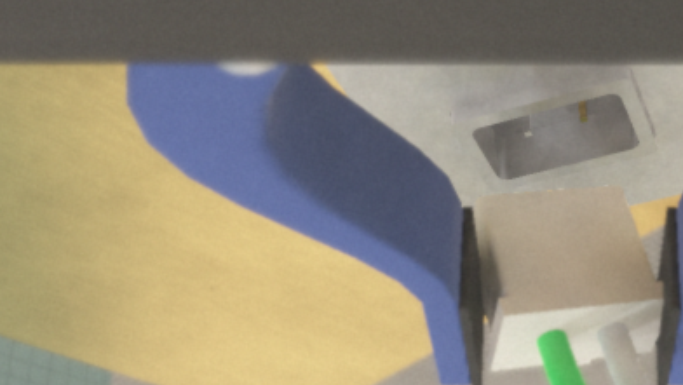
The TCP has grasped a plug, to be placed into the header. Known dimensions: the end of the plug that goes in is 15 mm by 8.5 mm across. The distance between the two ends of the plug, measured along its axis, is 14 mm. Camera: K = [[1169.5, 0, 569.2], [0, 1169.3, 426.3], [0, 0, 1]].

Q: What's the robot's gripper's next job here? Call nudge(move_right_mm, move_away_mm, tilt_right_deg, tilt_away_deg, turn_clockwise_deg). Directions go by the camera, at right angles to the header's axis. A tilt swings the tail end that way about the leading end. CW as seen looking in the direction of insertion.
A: nudge(1.9, -0.9, -11, 3, -29)
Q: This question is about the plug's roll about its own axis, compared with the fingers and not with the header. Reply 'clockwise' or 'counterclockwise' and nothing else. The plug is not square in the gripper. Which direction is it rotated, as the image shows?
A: clockwise
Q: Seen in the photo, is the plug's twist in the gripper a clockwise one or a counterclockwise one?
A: It's a clockwise twist.
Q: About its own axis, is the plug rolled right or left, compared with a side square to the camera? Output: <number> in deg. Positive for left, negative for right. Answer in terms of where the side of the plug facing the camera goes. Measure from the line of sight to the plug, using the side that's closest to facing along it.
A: -21
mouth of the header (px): (556, 138)
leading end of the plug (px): (543, 216)
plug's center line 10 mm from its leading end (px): (569, 297)
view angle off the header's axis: 52 deg
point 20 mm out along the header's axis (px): (569, 308)
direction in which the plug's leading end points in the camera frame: [-0.26, -0.85, 0.45]
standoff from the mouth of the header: 8.8 mm
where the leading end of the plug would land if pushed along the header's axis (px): (538, 145)
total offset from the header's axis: 2.1 mm
